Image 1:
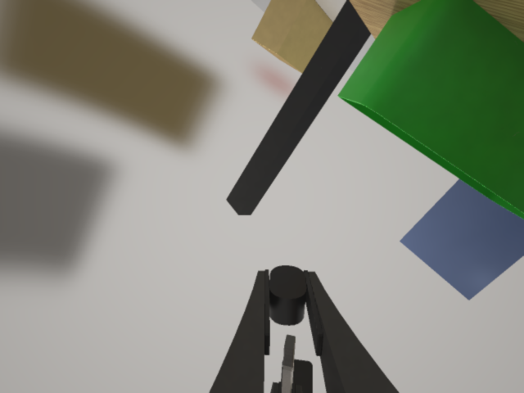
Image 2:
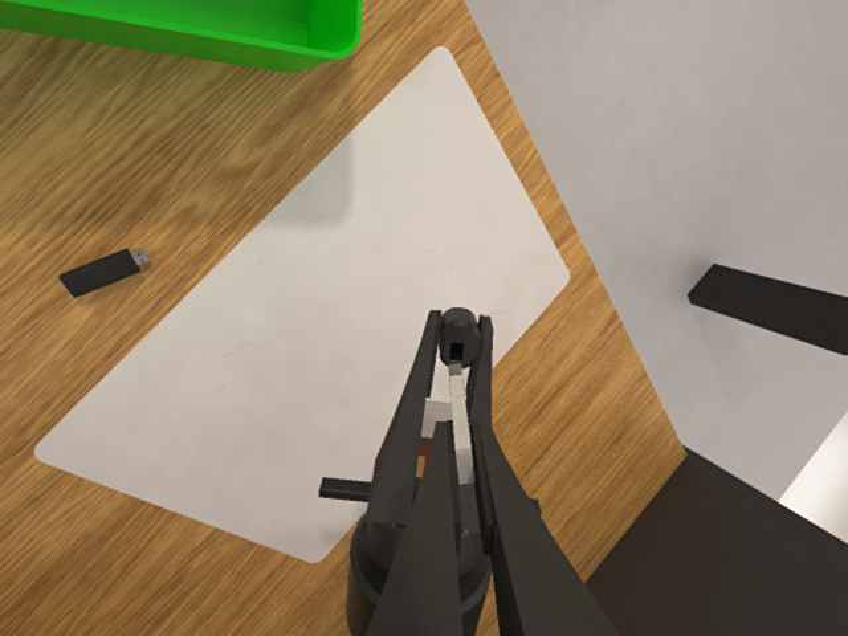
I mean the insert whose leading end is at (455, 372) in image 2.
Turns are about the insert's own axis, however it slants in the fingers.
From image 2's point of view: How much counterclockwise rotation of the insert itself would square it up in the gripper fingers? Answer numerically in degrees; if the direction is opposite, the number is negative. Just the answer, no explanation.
-7
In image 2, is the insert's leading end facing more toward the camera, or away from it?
away
